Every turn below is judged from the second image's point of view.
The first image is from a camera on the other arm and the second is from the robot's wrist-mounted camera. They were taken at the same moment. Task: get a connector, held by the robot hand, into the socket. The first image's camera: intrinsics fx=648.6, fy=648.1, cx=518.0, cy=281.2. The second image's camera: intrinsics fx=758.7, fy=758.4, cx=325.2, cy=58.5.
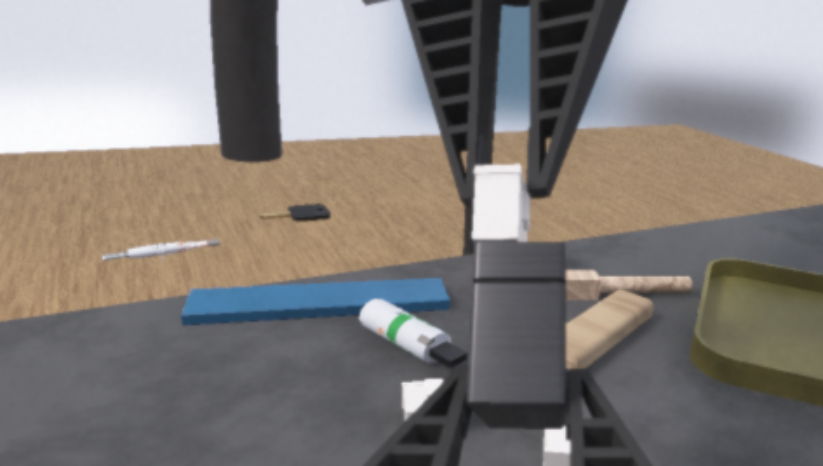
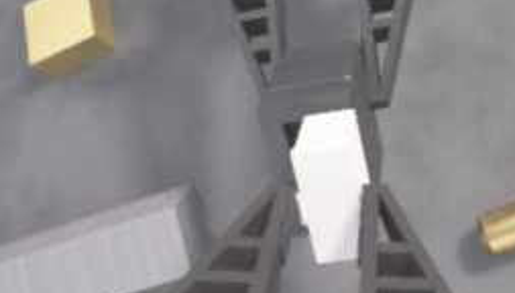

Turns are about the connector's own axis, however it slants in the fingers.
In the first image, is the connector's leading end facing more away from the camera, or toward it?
toward
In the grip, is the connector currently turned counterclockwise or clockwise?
counterclockwise
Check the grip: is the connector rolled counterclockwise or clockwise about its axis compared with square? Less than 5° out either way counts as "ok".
counterclockwise
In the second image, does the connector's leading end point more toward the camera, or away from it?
away
